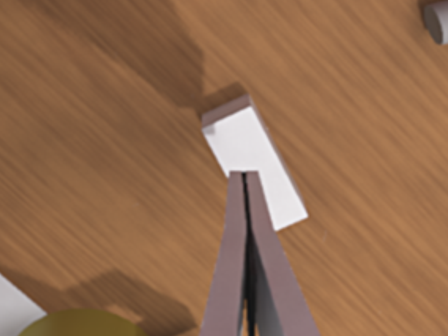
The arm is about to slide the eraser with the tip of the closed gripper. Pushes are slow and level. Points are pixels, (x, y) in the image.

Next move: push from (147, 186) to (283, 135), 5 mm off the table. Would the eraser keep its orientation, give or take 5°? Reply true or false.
false
